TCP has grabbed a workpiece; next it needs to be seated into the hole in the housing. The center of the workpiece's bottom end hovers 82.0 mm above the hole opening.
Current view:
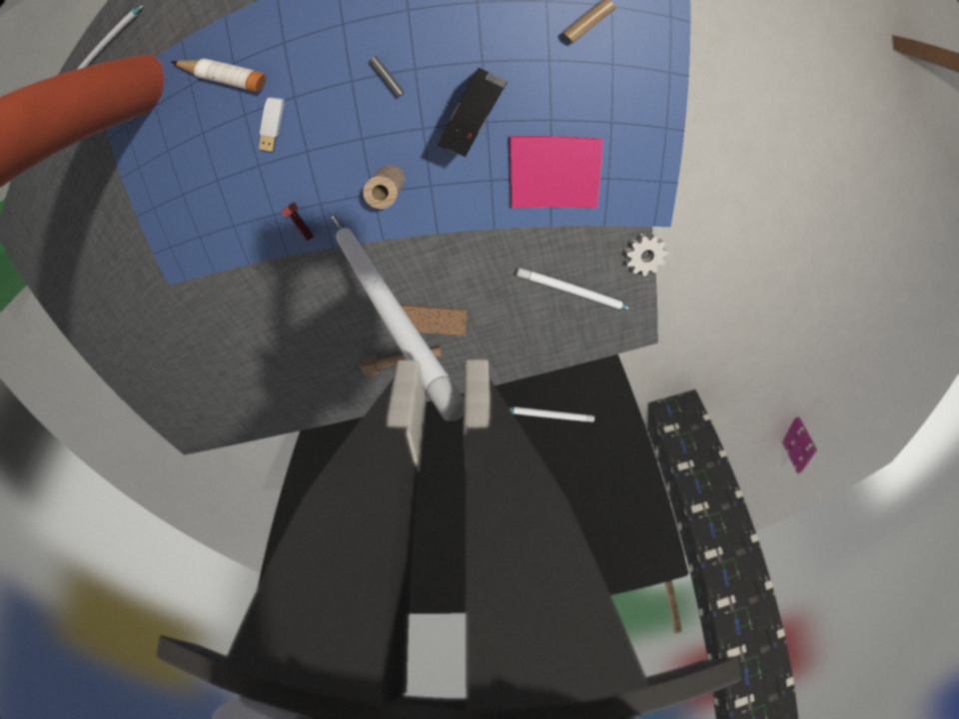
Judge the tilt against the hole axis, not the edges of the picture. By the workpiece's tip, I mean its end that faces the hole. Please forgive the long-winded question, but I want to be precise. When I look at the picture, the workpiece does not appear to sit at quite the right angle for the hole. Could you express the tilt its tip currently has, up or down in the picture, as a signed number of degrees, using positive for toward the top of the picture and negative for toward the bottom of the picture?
+8°
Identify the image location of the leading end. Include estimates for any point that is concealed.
(338, 226)
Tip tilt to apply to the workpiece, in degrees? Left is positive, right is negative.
-31°
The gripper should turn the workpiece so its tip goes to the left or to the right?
So the tip goes to the right.
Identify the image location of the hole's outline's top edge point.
(379, 184)
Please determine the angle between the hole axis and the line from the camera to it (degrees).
22°
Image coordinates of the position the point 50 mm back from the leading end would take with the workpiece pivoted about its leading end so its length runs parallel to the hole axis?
(297, 283)
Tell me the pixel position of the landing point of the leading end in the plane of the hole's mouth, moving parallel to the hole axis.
(377, 178)
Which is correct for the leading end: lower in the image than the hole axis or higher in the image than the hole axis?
higher
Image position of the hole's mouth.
(380, 192)
